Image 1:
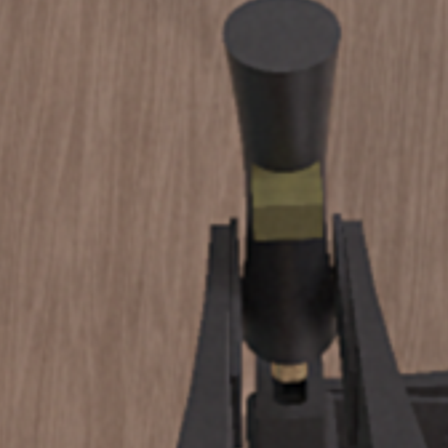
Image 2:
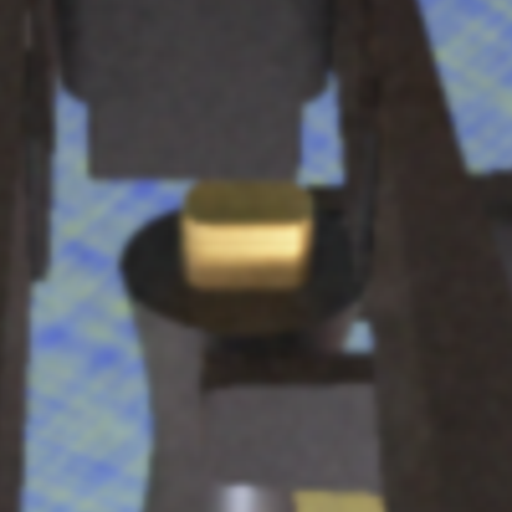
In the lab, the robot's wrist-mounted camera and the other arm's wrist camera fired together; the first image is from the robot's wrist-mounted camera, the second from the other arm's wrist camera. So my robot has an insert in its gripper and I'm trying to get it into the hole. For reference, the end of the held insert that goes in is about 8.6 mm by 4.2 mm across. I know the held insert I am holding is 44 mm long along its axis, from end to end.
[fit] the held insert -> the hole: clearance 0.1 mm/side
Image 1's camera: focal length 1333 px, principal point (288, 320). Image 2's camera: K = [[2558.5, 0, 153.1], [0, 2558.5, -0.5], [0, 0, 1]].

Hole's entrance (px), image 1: (290, 382)
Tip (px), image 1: (289, 358)
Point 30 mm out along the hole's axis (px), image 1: (285, 185)
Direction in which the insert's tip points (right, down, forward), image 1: [0.02, 0.78, 0.63]
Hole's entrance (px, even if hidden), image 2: (193, 129)
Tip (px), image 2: (248, 203)
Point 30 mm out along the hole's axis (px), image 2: (188, 415)
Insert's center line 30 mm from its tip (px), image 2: (236, 473)
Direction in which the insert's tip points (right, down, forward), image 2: [0.00, -0.72, -0.69]
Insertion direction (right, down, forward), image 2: [0.00, -0.72, -0.69]
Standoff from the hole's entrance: 7 mm
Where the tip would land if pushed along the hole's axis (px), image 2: (250, 128)
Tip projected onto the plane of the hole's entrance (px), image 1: (290, 401)
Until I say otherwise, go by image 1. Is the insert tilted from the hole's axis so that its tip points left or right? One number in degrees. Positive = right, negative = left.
0
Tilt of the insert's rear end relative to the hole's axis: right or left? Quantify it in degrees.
0°
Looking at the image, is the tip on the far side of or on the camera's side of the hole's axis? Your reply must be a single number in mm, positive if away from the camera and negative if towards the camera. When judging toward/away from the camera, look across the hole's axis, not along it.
-4
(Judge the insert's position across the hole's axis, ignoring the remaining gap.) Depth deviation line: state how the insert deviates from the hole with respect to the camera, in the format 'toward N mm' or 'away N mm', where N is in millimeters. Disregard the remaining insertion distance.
toward 4 mm
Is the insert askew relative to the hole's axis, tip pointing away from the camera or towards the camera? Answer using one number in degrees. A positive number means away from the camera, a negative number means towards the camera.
0
